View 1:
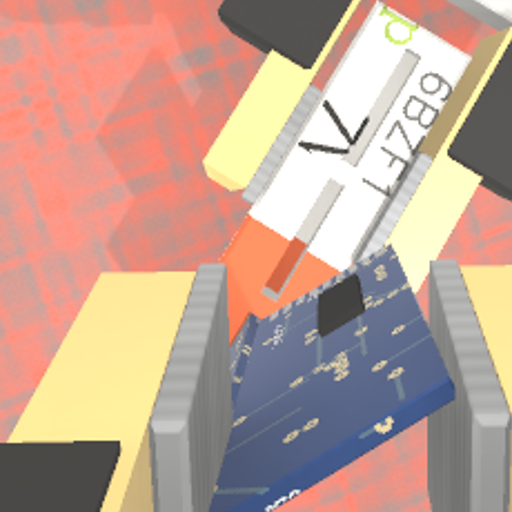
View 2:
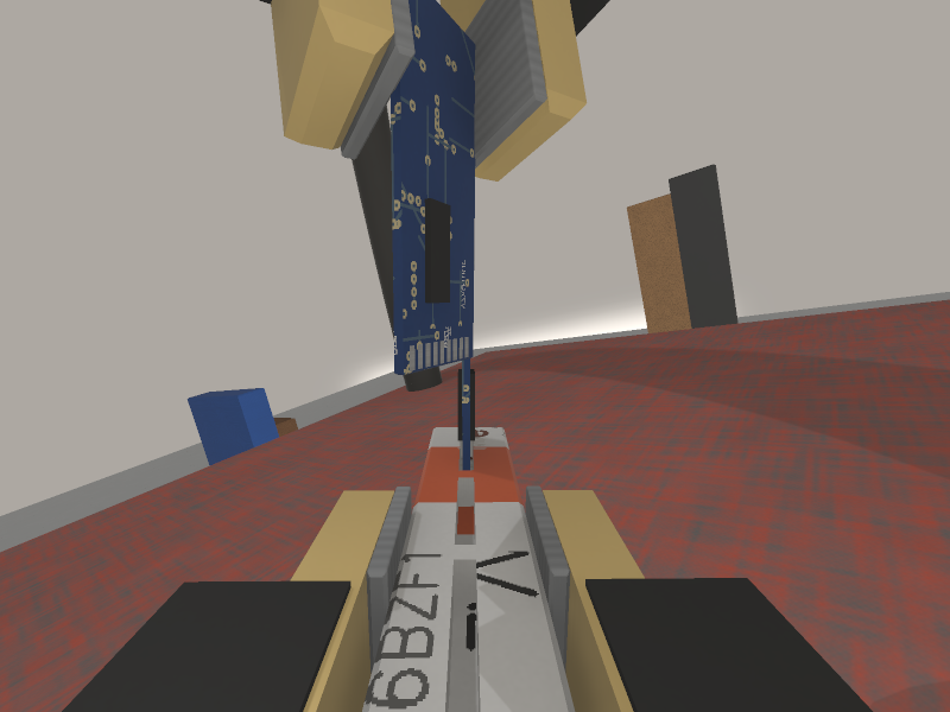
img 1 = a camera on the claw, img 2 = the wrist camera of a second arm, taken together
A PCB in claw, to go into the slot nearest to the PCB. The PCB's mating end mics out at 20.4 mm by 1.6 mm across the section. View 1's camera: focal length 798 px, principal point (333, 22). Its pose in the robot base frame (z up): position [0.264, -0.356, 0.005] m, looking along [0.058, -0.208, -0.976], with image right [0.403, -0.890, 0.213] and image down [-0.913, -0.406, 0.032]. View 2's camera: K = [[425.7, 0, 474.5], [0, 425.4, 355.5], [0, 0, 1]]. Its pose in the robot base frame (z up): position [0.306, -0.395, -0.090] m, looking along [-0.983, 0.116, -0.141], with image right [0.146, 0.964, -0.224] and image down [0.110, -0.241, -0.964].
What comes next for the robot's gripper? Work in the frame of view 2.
Twist the PCB 29° counterclockwise, as seen from its tail end. Move the PCB 4 mm right. Then slide it straight in.

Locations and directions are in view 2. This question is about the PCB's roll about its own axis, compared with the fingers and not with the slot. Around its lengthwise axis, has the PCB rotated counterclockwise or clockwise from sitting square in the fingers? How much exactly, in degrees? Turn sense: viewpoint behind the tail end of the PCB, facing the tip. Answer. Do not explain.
counterclockwise, 29°

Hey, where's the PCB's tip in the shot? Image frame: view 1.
(328, 286)

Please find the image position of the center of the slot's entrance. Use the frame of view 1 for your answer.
(303, 239)

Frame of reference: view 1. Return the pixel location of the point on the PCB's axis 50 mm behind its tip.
(330, 450)

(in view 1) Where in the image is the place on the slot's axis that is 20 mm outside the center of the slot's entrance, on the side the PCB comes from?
(301, 263)

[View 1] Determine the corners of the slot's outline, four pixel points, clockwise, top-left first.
(329, 176), (345, 186), (276, 302), (260, 292)

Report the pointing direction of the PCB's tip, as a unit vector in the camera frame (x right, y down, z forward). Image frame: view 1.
[-0.01, 0.09, 1.00]

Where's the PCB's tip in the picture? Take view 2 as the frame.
(438, 365)

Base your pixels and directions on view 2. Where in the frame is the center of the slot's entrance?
(465, 506)

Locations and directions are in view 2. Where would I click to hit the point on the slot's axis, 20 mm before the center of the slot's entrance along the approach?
(465, 391)

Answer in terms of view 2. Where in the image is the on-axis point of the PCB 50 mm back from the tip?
(438, 23)

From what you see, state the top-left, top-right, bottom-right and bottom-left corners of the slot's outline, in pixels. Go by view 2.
(458, 477), (474, 477), (475, 544), (454, 544)

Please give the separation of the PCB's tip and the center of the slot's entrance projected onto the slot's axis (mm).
24 mm

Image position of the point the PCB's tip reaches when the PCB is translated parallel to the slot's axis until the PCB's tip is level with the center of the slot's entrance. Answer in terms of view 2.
(440, 506)

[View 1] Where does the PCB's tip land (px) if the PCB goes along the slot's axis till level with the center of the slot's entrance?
(325, 253)

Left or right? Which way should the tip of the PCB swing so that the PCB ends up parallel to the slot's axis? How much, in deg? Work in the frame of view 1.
left, 1°
